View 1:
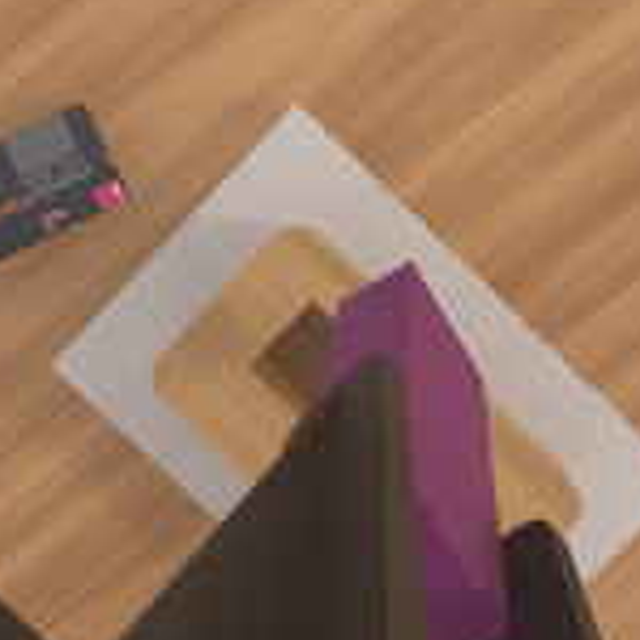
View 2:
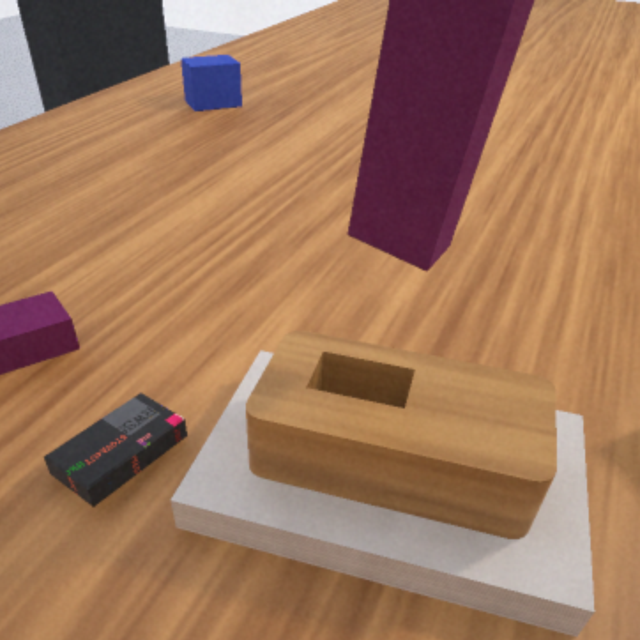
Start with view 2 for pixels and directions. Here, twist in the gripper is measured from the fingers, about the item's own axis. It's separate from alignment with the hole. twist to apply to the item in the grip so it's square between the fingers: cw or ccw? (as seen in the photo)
ccw
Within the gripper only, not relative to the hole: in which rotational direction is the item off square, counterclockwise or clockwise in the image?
Clockwise
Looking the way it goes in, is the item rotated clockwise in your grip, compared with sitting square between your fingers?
Yes
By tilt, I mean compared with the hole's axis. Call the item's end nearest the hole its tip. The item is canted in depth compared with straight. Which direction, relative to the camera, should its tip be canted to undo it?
Toward the camera
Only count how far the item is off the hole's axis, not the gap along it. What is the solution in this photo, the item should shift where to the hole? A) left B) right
A
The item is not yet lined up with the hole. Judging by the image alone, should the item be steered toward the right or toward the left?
Toward the left
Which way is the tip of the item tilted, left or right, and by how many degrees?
Left, 6 degrees
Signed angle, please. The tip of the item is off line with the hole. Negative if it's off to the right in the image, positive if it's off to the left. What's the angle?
6°
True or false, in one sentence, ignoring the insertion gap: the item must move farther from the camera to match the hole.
False, it must not move farther from the camera.
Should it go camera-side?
Yes.
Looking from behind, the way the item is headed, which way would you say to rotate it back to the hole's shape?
Counterclockwise.
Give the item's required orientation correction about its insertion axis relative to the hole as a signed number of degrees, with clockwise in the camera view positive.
-16°
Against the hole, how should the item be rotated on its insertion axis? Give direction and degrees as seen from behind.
Anticlockwise 16°
